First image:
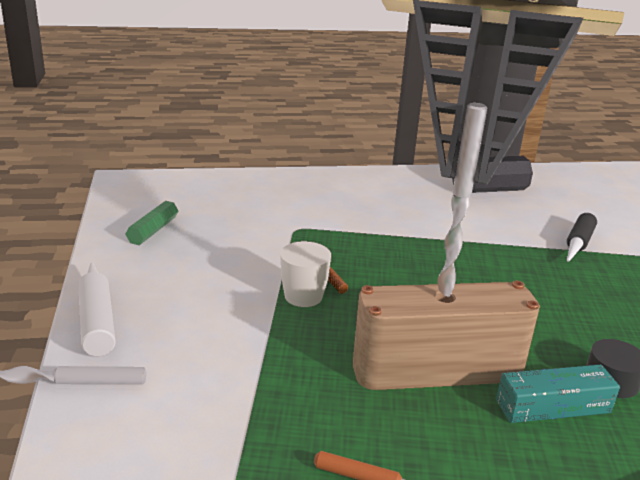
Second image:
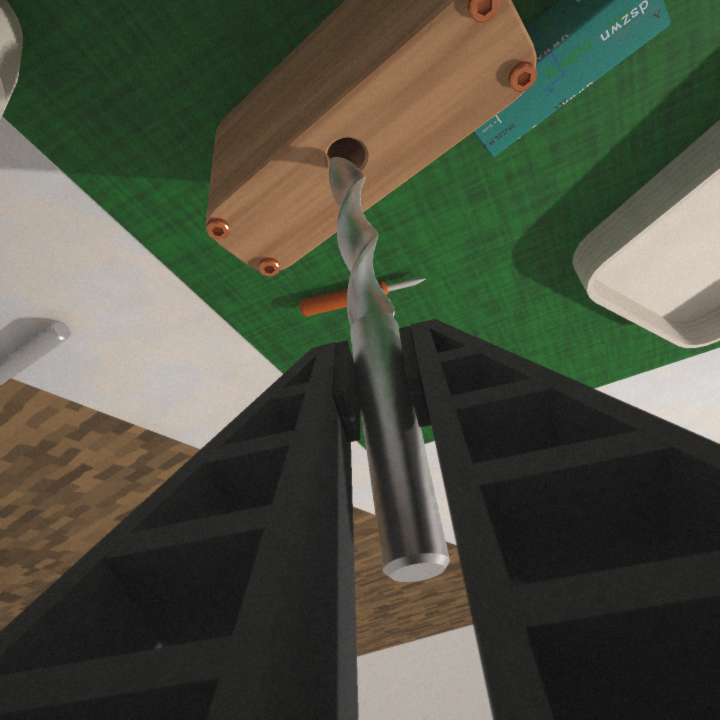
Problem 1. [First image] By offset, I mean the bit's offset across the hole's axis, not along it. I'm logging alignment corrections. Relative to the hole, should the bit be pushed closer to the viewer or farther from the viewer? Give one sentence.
It should be pushed farther from the viewer.
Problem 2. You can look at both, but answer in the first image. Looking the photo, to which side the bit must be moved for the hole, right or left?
Right
